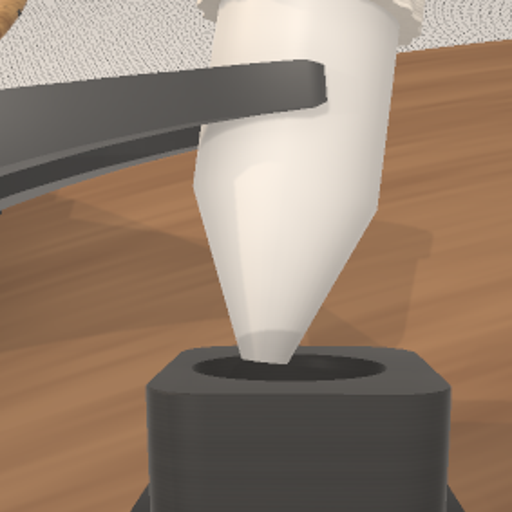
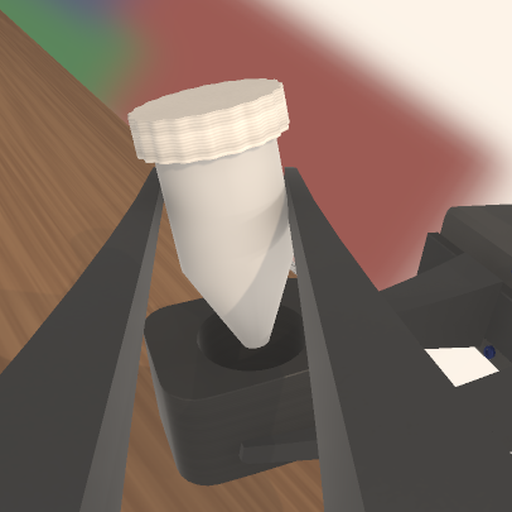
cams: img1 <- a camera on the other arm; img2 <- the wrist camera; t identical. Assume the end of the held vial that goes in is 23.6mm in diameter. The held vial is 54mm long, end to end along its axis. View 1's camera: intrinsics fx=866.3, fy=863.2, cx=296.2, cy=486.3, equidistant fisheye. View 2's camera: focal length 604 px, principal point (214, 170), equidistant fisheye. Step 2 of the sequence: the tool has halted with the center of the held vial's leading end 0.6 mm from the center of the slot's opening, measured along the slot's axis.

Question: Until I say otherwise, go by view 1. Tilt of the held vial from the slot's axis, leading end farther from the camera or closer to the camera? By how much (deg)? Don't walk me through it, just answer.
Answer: 5° closer

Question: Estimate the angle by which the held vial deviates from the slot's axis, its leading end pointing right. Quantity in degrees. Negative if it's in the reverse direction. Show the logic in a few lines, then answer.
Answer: Leading end at (264, 361)
30 mm back along its center line: (293, 132)
If it were straight, that would be at (264, 127)
The difference has a component of 29.0 px right
At about 7.93 px/mm, that's 29.0 / 7.93 = 3.7 mm
Its rear end leans asin(3.7 / 30) = 7° that way, so its leading end points left
Answer: -7

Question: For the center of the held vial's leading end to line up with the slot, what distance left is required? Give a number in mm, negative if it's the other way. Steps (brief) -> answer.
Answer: Leading end at (264, 361), slot at (289, 366)
Gap along the axis ≈ 0.6 mm
Pushed straight in, it lands at (264, 365)
Its miss has a component of 24.9 px left
Scale that way ≈ 7.83 px/mm
Offset = 24.9 / 7.83 = 3.2 mm
Answer: -3.2
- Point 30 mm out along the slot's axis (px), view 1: (290, 131)
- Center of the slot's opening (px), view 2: (253, 333)
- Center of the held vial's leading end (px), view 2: (255, 340)
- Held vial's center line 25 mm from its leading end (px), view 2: (234, 237)
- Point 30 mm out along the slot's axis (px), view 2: (244, 214)
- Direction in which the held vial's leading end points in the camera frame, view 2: [0.20, 0.93, 0.29]
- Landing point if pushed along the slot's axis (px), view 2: (256, 342)

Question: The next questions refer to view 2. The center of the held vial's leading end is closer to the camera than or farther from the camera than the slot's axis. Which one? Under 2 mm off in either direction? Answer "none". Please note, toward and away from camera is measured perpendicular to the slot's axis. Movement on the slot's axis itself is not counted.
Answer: Closer

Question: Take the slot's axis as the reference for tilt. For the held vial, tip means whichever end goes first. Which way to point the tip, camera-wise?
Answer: Away from the camera.

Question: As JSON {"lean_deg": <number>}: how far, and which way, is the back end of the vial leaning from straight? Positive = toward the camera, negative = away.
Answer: {"lean_deg": -5}
